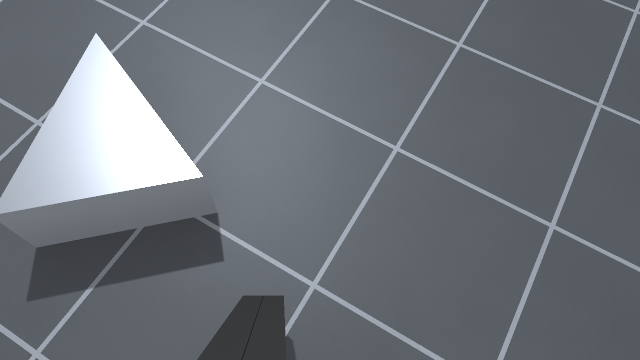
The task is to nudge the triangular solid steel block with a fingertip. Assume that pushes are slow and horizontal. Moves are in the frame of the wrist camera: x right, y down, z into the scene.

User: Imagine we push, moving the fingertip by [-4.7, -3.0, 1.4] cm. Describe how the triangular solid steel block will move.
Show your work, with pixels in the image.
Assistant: The push goes from [264, 308] to [115, 196].
In the image, it goes mostly left.
The center of mass is at [113, 156]. Projected to the push's height, it's at [116, 160].
The push's line passes below the center of mass.
Pushing left, below the center of mass, turns it clockwise.
Answer: It slides, and turns clockwise by about 15° (seen from above).

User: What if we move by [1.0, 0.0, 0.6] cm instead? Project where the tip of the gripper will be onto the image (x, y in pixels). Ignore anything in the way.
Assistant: [300, 303]

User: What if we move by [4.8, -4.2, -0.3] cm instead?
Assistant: [443, 153]

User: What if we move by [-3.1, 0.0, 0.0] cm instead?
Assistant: [149, 308]

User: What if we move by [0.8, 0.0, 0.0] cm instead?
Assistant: [294, 308]
